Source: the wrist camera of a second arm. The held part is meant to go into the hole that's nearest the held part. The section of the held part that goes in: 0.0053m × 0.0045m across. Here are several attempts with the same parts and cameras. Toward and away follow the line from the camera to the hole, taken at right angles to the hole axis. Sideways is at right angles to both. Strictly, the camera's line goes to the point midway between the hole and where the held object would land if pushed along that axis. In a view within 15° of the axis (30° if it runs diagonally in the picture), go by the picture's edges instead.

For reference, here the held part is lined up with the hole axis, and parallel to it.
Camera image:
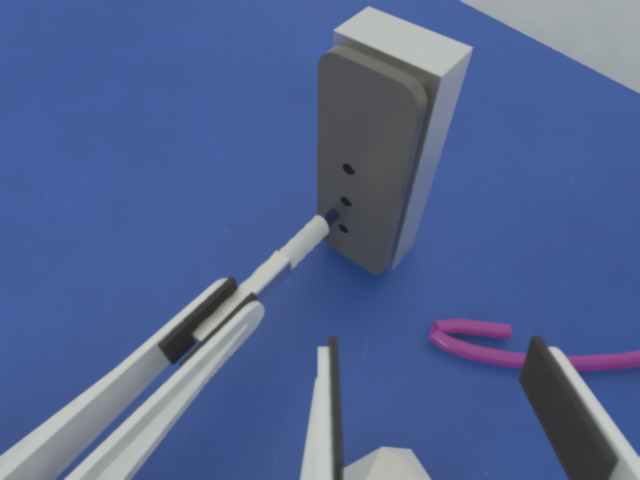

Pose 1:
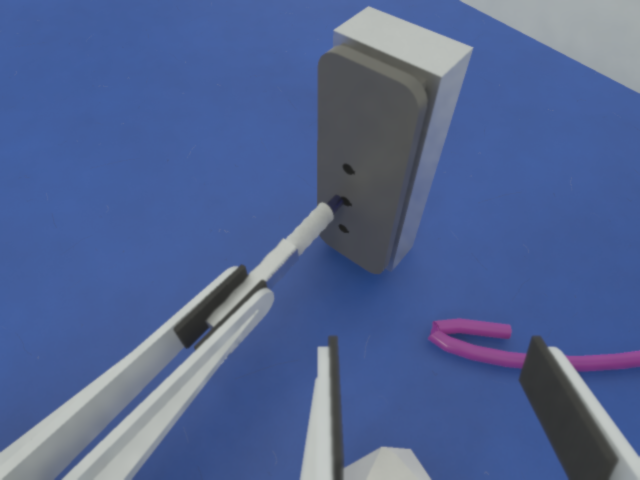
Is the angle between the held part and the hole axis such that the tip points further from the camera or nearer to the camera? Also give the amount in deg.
2.2 deg nearer

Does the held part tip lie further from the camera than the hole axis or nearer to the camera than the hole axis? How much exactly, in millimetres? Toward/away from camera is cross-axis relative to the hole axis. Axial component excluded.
1.9 mm further

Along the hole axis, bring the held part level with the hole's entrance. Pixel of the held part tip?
(338, 198)

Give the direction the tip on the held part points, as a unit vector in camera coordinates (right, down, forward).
[0.61, -0.67, 0.42]

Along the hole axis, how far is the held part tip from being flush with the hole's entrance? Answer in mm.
0.3 mm
